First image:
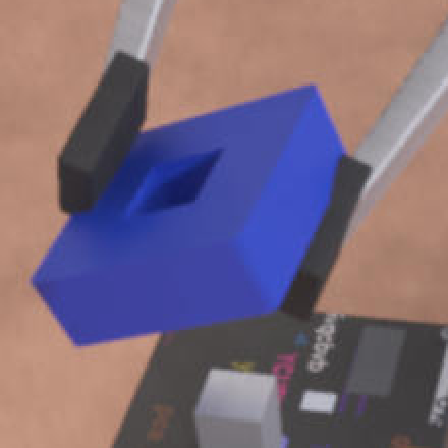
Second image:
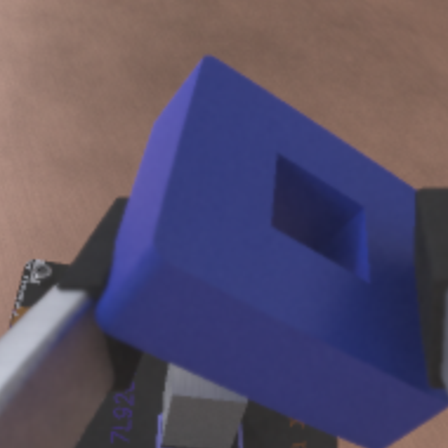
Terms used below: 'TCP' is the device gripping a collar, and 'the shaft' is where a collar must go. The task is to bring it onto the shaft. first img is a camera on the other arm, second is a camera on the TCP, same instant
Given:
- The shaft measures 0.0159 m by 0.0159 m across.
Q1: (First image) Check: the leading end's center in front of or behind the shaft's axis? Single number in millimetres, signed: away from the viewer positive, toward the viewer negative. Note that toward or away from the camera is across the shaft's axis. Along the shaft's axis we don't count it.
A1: +5.9
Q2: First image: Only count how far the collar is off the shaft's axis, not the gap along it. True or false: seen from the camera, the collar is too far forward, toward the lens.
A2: False
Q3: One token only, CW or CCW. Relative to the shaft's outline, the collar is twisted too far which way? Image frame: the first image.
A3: CW
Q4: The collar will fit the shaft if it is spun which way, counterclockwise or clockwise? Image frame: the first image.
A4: counterclockwise
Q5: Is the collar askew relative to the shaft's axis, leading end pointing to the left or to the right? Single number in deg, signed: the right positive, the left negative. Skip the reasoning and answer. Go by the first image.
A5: +21
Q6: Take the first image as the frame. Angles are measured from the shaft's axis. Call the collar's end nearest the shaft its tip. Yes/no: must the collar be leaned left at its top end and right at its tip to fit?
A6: no
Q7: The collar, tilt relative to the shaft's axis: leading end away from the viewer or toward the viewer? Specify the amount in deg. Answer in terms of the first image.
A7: toward, 8°
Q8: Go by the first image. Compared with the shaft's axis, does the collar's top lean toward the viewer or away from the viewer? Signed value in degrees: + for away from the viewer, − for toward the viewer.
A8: +8
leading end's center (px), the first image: (211, 251)
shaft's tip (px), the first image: (235, 394)
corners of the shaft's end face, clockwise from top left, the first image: (211, 369), (275, 376), (260, 421), (194, 414)
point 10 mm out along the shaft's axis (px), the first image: (231, 361)
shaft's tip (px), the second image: (210, 367)
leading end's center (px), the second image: (260, 276)
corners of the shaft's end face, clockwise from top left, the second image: (175, 333), (246, 342), (247, 402), (171, 394)
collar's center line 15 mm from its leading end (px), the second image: (313, 224)
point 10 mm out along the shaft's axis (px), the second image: (218, 339)
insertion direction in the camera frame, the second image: [-0.31, 0.68, 0.67]
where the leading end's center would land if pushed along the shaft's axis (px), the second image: (223, 389)
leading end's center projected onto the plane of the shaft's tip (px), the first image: (229, 378)
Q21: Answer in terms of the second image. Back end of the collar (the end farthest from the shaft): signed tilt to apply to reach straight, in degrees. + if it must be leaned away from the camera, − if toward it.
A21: -5°
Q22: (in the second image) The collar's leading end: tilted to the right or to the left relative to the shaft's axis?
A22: left
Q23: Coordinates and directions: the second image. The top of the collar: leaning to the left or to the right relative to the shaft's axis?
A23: right
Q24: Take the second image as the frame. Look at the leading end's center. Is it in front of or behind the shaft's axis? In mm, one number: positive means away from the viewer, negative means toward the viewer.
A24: -4.5
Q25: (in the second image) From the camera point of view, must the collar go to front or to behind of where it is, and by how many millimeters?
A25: To behind, 4.5 mm
